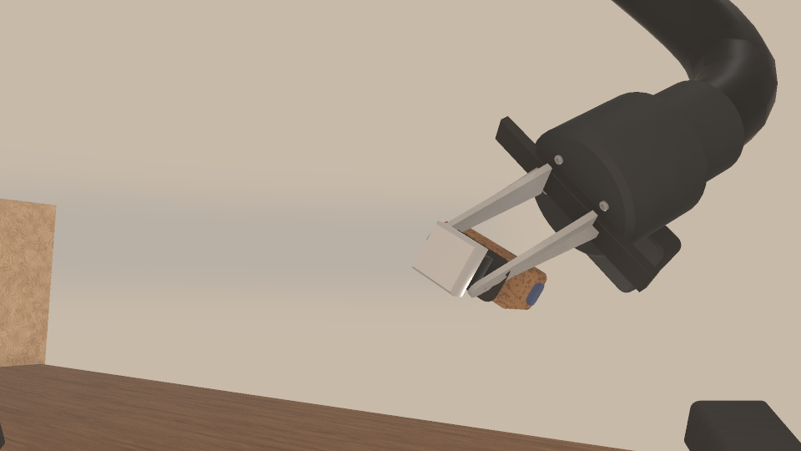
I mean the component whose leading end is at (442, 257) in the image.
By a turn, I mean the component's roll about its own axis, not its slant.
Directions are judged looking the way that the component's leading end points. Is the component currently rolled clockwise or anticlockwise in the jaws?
Clockwise

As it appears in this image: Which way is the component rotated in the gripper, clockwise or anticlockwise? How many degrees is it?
18 degrees anticlockwise

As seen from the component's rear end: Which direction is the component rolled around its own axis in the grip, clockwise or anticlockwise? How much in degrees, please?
18 degrees clockwise
